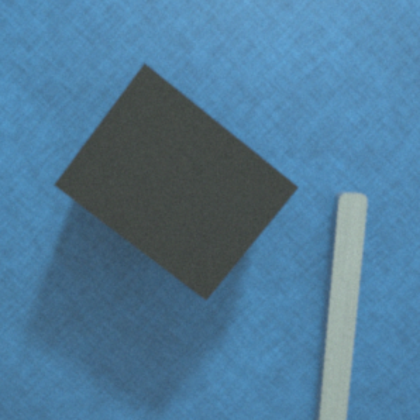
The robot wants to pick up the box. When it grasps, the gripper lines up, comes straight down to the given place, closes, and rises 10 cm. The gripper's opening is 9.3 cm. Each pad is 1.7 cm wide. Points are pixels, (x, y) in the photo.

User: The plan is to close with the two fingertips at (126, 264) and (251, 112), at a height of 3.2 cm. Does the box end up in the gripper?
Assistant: Yes
